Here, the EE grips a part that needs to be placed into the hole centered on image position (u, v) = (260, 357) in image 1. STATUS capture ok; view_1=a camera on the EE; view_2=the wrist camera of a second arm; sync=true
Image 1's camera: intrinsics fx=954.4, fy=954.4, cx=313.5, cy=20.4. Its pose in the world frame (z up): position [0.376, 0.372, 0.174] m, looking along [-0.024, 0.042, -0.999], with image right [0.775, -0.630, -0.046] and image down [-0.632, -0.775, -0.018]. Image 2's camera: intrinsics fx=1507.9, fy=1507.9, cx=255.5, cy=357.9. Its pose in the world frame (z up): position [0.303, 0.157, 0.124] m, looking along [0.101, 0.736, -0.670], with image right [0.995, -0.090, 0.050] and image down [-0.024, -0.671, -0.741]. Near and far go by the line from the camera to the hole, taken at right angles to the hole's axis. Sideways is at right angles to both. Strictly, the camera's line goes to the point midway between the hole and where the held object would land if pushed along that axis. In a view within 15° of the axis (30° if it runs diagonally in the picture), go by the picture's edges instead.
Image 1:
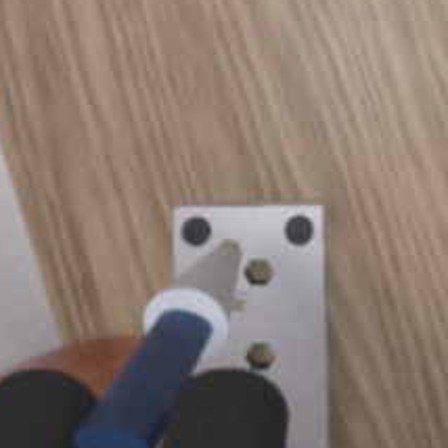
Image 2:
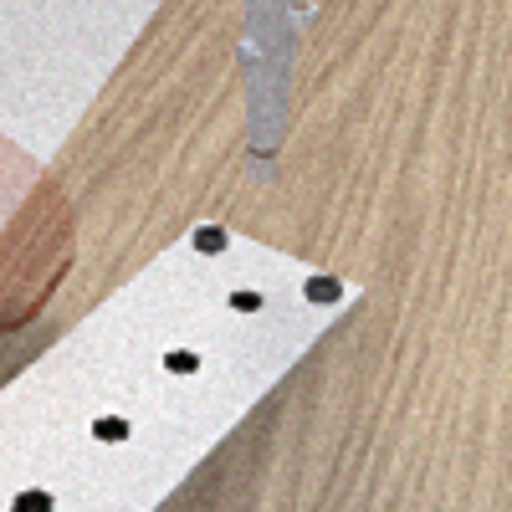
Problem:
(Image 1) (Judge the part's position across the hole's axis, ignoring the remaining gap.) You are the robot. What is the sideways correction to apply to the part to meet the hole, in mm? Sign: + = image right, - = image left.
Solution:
+14.4 mm
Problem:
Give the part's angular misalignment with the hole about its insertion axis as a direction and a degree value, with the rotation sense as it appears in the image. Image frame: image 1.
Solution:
clockwise 15 deg
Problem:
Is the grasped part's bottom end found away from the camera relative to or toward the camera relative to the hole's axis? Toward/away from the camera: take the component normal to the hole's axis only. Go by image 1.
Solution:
Toward
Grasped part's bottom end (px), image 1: (229, 250)
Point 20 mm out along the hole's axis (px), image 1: (249, 390)
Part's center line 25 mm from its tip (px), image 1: (210, 283)
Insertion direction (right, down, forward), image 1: [0.05, 0.02, 1.00]
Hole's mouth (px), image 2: (182, 361)
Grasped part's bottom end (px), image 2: (261, 176)
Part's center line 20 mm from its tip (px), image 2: (268, 68)
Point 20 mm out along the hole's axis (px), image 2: (184, 262)
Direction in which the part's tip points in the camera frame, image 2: [-0.05, 0.74, 0.67]
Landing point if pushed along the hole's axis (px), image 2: (255, 265)
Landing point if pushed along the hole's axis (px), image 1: (240, 232)
